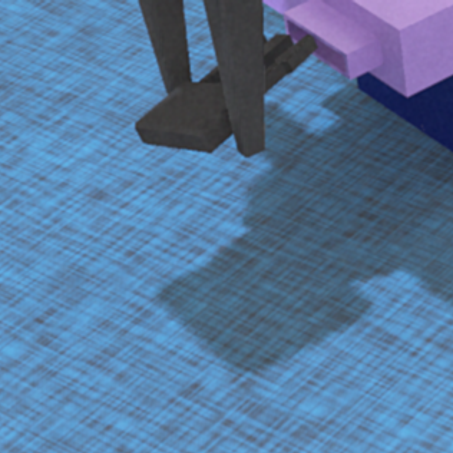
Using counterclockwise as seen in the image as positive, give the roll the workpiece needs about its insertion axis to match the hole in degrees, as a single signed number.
-16.3
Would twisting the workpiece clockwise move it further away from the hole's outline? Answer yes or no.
No
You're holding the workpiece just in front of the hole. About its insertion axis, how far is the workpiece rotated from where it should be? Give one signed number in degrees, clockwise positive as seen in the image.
-16.3°
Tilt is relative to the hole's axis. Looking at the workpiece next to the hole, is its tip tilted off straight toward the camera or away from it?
Its tip is tilted off away from the camera.
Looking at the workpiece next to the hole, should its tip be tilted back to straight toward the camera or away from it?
Its tip should be tilted back toward the camera.
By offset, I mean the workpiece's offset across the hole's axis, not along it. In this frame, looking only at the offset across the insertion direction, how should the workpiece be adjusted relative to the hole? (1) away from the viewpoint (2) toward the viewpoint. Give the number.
1
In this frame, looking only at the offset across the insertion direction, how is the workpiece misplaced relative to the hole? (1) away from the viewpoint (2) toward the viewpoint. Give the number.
2
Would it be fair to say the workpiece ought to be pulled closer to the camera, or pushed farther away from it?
pushed
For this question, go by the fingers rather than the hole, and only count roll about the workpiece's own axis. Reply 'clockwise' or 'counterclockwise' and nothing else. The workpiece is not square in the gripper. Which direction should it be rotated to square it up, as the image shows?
clockwise
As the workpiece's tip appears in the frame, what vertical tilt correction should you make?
Tip tilted down
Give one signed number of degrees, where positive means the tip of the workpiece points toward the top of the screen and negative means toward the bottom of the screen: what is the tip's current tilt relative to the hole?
13.2
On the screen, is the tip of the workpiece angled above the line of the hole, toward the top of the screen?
Yes
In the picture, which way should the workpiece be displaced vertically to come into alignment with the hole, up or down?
Down
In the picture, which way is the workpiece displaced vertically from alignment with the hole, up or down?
Up
